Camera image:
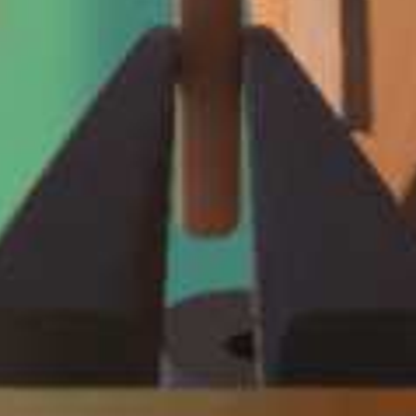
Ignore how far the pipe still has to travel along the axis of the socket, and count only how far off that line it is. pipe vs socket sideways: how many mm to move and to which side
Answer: 6.8 mm, right
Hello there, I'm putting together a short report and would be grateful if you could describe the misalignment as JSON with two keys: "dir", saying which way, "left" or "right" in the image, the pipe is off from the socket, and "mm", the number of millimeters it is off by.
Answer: {"dir": "left", "mm": 6.8}
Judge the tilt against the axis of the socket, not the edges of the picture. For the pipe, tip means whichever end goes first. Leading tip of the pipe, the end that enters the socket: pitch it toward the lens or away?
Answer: Toward the lens
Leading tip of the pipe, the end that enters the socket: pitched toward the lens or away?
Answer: Away
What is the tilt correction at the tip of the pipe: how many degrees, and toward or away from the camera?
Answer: 21° toward the camera
